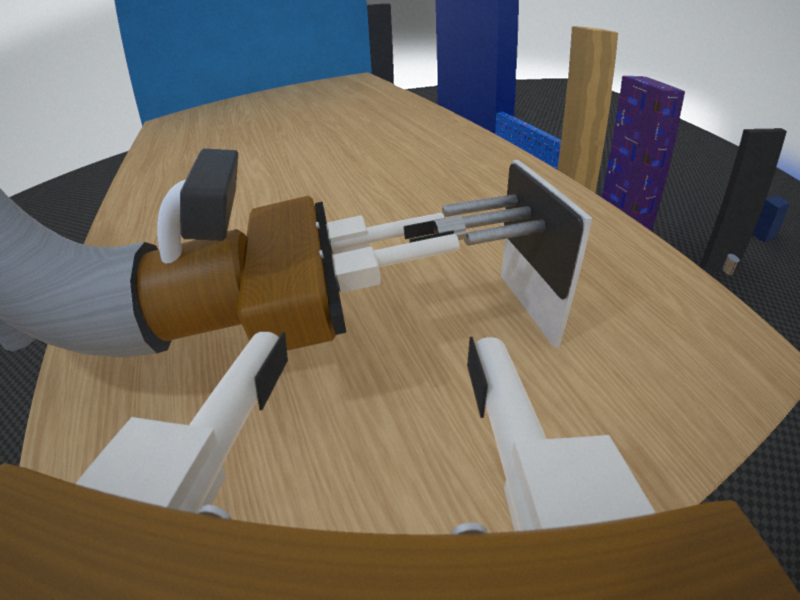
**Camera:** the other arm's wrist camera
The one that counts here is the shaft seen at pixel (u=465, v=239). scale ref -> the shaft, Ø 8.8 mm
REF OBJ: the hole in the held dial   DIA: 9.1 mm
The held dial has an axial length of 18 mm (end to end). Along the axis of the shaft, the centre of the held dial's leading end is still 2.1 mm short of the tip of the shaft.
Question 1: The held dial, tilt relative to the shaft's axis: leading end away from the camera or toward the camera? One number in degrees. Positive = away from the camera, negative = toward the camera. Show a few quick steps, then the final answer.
Leading end at [462, 227]
10 mm back along its center line: [447, 230]
If it were straight, that would be at [447, 229]
The difference has a component of 0.4 px away from the camera
At about 0.5 px/mm, that's 0.4 / 0.5 = 0.8 mm
Its rear end leans asin(0.8 / 10) = 5° that way, so its leading end points toward the camera
Answer: -5
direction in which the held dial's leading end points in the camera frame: [0.97, -0.22, 0.10]
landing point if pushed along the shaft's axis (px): [465, 226]
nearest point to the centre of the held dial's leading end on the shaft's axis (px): [462, 240]
